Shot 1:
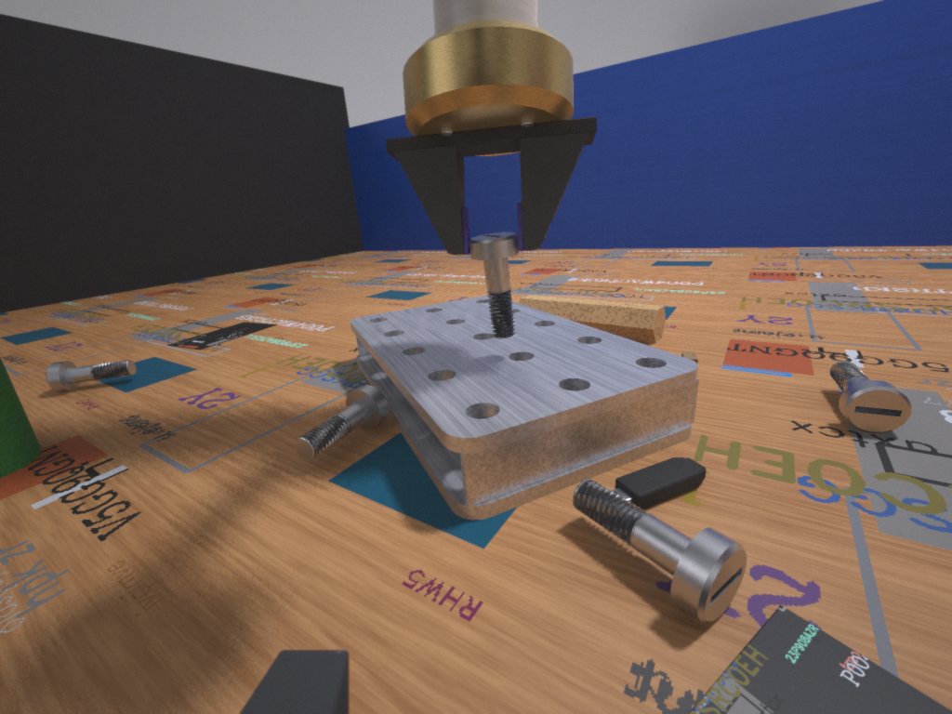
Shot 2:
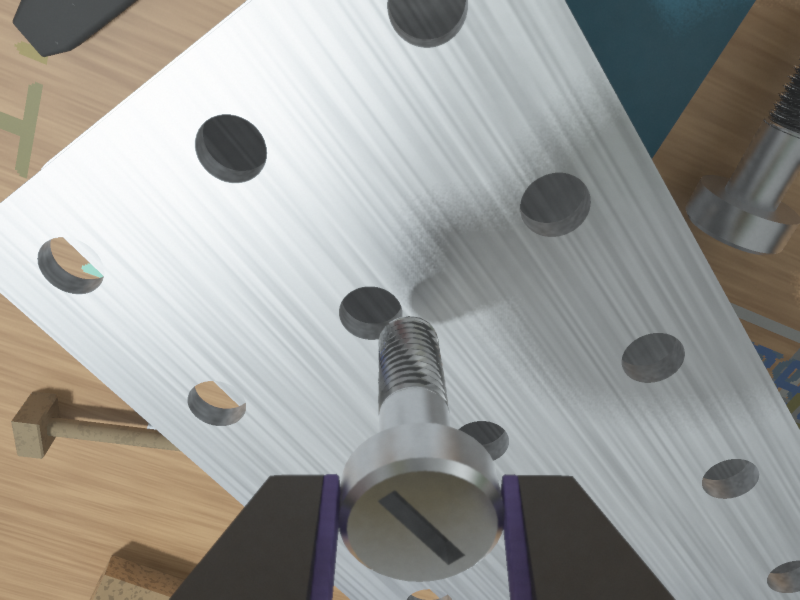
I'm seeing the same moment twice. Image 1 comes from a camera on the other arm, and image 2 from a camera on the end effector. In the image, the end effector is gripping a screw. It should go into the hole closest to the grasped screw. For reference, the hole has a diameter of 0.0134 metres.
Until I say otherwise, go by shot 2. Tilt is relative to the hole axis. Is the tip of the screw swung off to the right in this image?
No.

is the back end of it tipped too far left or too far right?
right

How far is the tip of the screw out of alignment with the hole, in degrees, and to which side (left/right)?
3 degrees, left

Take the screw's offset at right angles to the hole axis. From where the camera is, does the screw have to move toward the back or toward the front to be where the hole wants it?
back

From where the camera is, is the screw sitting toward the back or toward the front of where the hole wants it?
front

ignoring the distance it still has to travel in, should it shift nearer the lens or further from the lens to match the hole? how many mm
further from the lens, 1.8 mm

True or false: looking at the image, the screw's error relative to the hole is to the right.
True

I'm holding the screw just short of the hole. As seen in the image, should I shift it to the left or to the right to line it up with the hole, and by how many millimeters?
To the left, 7.9 mm

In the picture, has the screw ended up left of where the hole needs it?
No

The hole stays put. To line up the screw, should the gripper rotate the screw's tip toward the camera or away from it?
Rotate the tip 4° toward the camera.
